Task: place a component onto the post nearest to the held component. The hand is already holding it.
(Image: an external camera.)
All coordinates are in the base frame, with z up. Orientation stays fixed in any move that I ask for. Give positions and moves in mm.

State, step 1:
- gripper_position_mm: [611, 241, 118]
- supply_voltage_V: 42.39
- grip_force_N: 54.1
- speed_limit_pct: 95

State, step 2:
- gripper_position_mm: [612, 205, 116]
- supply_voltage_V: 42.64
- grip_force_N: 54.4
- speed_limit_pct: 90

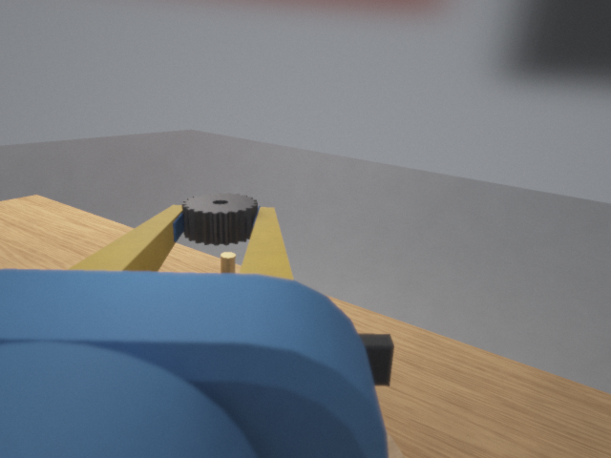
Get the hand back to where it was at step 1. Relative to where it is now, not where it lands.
[-1, 36, 2]
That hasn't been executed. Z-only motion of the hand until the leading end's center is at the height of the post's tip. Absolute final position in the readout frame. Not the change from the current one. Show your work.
Now at [612, 205, 116]
Move by [0, 0, -11]
x: 612 + 0 = 612
y: 205 + 0 = 205
z: 116 - 11 = 105
Final answer: [612, 205, 105]
